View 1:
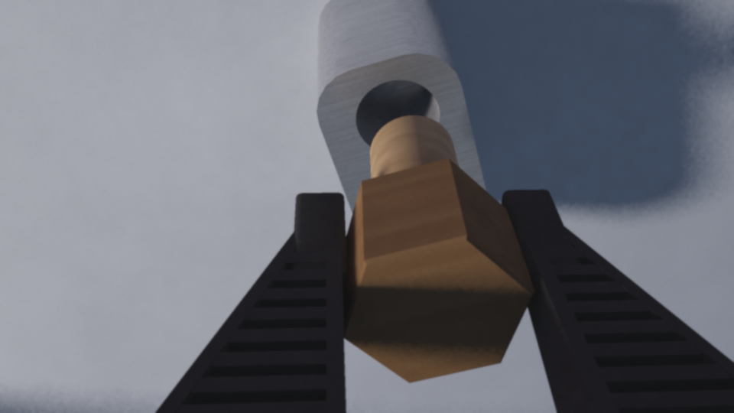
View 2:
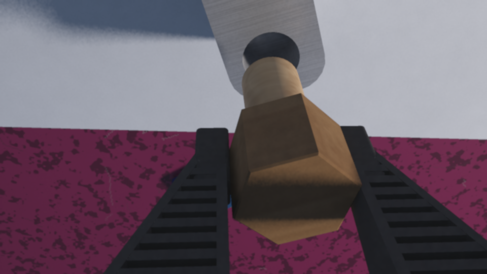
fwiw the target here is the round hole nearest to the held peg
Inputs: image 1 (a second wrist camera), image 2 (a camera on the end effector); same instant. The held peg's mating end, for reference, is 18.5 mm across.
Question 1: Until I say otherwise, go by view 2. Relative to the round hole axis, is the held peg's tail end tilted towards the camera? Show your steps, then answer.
If it were straight, the held peg would be seen about 30° from end-on
It's seen about 33° from end-on
Its tail end leans 33 - 30 = 3° away from the camera, so its tip points towards the camera
So: No
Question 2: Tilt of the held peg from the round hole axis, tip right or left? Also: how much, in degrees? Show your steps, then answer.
Tip at (269, 79)
50 mm back along its center line: (293, 188)
If it were straight, that would be at (288, 180)
The difference has a component of 3.3 px right
At about 4.11 px/mm, that's 3.3 / 4.11 = 0.8 mm
Its tail end leans asin(0.8 / 50) = 1° that way, so its tip points left
So: Left, 1 degree
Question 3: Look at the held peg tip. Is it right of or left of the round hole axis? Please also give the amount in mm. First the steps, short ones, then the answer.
Tip at (269, 79), round hole at (271, 58)
Gap along the axis ≈ 14.6 mm
Pushed straight in, it lands at (265, 59)
Its miss has a component of 5.2 px left
Scale that way ≈ 2.87 px/mm
Offset = 5.2 / 2.87 = 1.8 mm
So: Left, 1.8 mm
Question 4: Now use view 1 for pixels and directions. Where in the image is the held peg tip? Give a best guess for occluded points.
(411, 150)
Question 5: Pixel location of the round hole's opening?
(397, 118)
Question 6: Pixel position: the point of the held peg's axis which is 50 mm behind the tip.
(433, 295)
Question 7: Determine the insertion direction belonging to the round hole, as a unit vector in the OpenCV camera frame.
[-0.05, -0.59, 0.81]
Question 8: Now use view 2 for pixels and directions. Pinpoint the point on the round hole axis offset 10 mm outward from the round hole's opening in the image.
(273, 72)
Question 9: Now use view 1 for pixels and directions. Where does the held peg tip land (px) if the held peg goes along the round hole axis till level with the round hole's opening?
(405, 118)
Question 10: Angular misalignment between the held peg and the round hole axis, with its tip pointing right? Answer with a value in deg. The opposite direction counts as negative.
1
